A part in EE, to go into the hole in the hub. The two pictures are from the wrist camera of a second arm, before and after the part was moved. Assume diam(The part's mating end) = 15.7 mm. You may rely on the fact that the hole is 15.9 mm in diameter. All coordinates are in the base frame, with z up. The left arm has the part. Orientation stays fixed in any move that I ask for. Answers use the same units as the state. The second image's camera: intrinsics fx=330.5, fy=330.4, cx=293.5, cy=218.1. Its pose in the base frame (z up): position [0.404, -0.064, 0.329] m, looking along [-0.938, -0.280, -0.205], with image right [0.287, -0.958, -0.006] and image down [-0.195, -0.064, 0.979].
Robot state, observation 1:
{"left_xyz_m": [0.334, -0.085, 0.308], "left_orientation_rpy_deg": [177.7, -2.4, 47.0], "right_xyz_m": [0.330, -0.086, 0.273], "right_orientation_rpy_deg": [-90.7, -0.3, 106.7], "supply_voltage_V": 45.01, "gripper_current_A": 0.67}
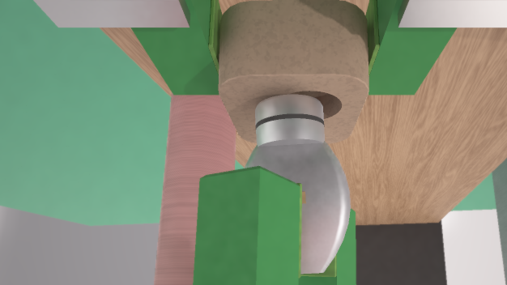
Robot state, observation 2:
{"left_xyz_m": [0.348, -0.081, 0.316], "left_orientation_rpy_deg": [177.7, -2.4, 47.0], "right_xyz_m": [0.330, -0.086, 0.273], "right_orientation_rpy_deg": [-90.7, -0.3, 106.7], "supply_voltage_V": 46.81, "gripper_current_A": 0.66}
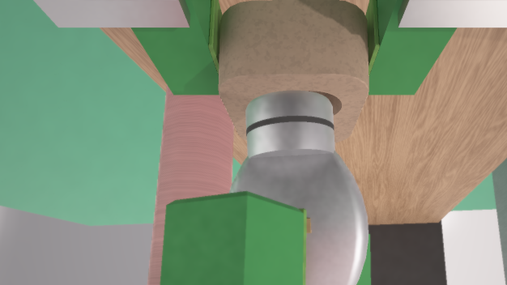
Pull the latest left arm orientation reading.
[177.7, -2.4, 47.0]
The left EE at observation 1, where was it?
[0.334, -0.085, 0.308]
